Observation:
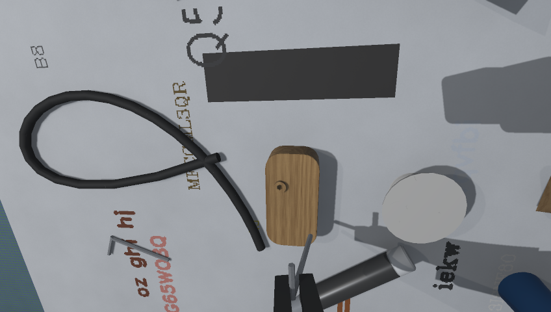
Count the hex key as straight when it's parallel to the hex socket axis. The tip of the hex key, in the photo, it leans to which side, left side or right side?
right
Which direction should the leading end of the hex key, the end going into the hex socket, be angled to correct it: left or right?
left
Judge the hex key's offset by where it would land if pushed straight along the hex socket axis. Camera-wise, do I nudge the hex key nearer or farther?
nearer
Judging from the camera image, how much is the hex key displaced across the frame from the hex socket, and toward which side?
21.6 mm toward the right
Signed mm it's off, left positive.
-21.6 mm
